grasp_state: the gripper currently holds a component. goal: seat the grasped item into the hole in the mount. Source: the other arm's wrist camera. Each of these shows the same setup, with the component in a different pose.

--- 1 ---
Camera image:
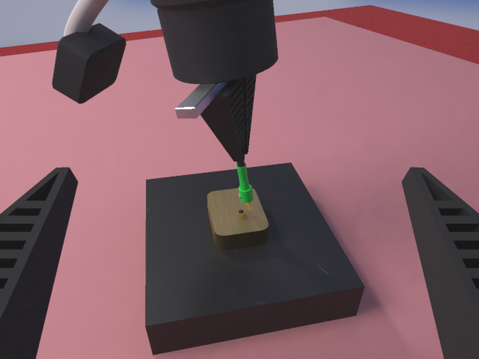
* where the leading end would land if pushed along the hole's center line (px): (248, 211)

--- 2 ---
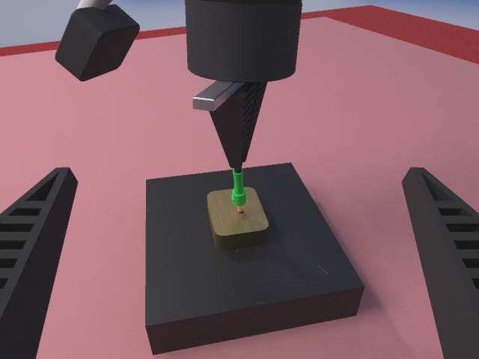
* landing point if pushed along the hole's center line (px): (240, 211)

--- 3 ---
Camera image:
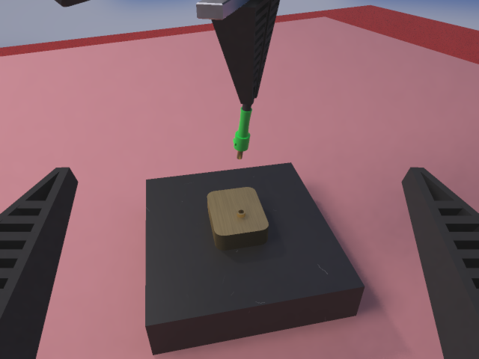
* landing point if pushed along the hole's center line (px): (239, 211)

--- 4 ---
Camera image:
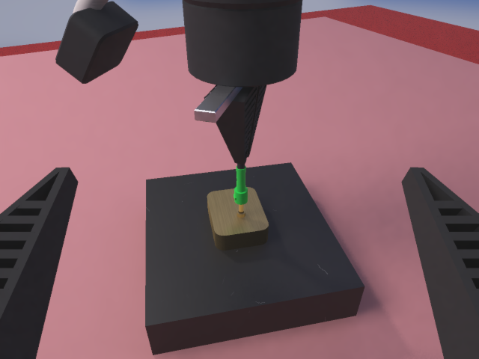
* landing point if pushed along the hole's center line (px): (241, 211)

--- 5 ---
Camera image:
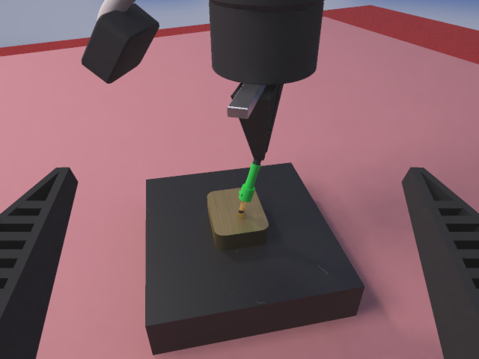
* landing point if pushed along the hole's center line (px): (241, 210)

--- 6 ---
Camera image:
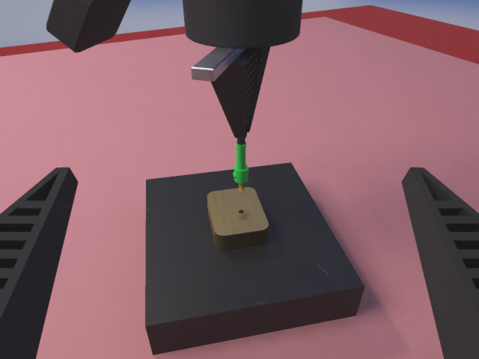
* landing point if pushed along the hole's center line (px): (241, 211)

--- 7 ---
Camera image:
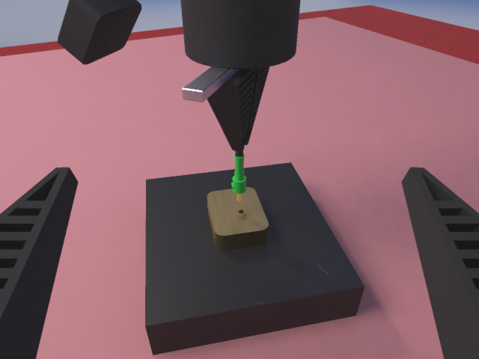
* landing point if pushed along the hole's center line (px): (239, 210)

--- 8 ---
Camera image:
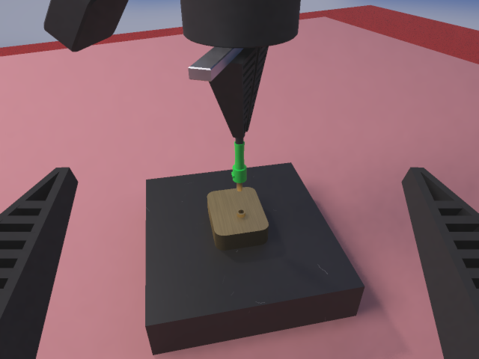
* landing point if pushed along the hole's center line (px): (239, 211)
